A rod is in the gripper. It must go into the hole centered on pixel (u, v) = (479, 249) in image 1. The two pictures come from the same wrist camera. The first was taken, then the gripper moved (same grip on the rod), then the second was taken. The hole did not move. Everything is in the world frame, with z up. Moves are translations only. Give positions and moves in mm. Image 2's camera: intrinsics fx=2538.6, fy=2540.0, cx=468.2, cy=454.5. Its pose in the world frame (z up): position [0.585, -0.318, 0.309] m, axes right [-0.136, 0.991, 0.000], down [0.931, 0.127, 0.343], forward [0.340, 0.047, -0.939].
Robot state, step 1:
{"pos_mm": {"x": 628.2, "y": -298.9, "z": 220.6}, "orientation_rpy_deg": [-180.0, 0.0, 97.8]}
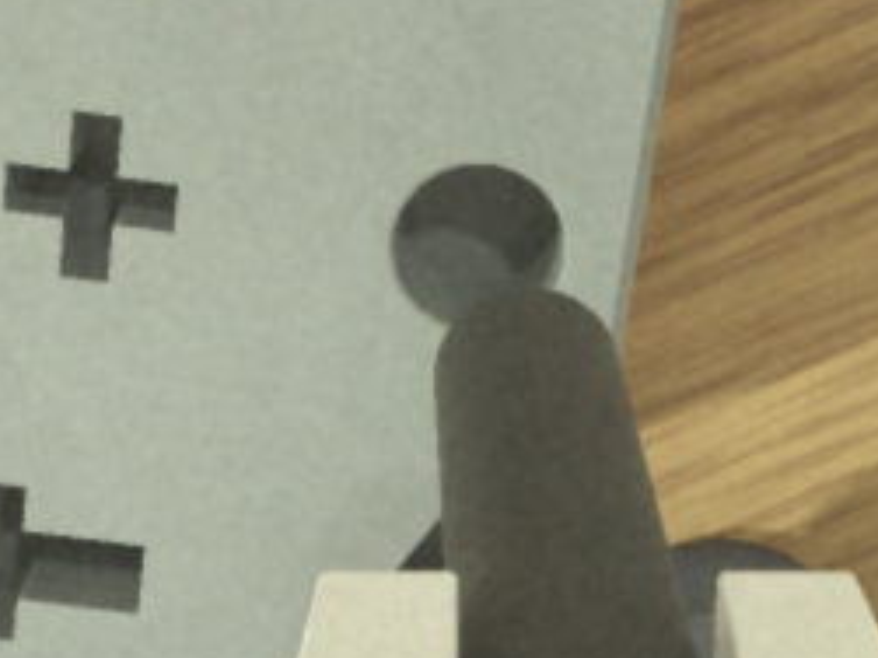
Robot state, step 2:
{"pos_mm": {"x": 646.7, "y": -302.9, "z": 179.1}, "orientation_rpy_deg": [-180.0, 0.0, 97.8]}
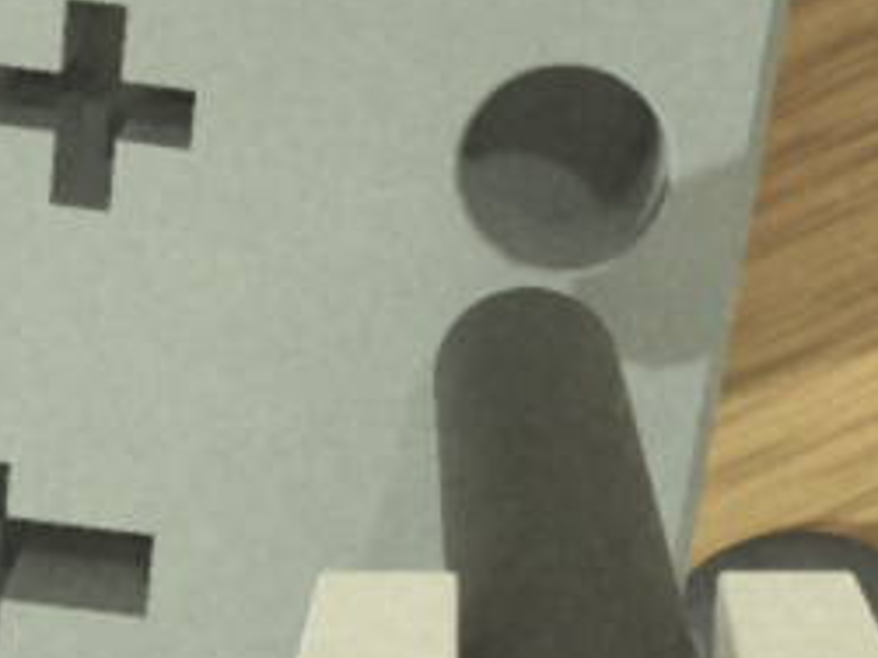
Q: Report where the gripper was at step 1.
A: {"x": 628.2, "y": -298.9, "z": 220.6}
